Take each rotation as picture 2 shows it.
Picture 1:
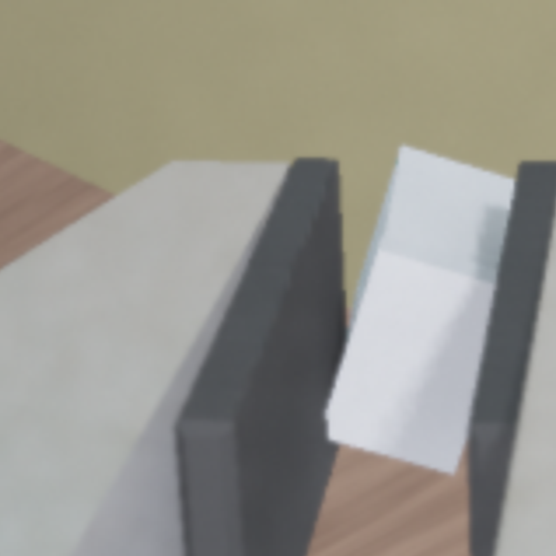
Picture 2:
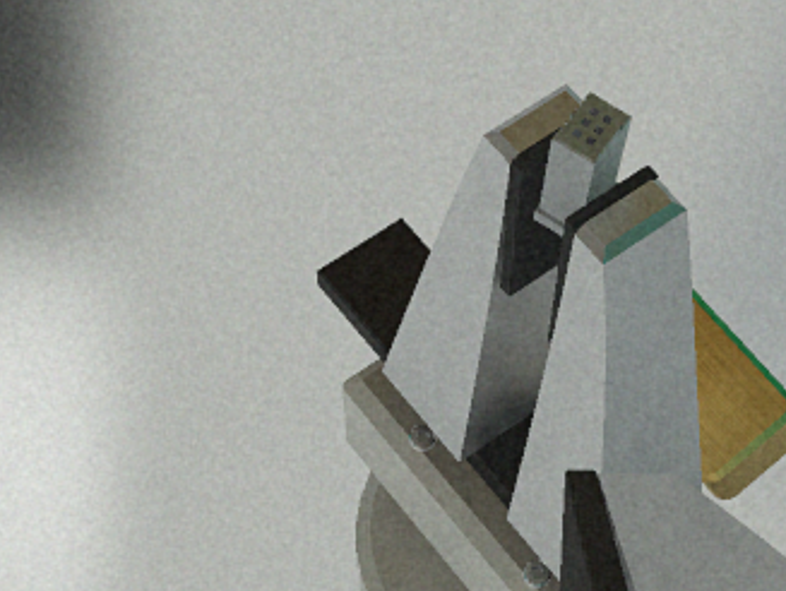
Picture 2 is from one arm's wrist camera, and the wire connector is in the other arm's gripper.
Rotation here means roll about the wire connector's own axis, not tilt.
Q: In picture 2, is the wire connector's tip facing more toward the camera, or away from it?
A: Toward
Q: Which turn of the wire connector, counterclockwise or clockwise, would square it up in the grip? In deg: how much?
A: Clockwise, 18.3°
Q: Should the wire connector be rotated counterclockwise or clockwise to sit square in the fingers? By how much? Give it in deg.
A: Clockwise, 18.3°
